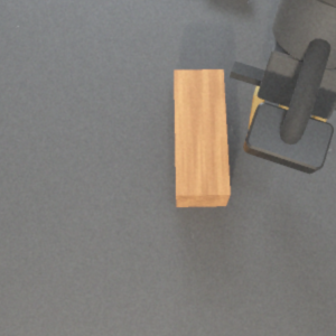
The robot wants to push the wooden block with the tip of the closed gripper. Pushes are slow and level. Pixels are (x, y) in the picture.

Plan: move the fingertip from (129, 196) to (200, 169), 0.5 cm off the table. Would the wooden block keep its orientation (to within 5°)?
No.
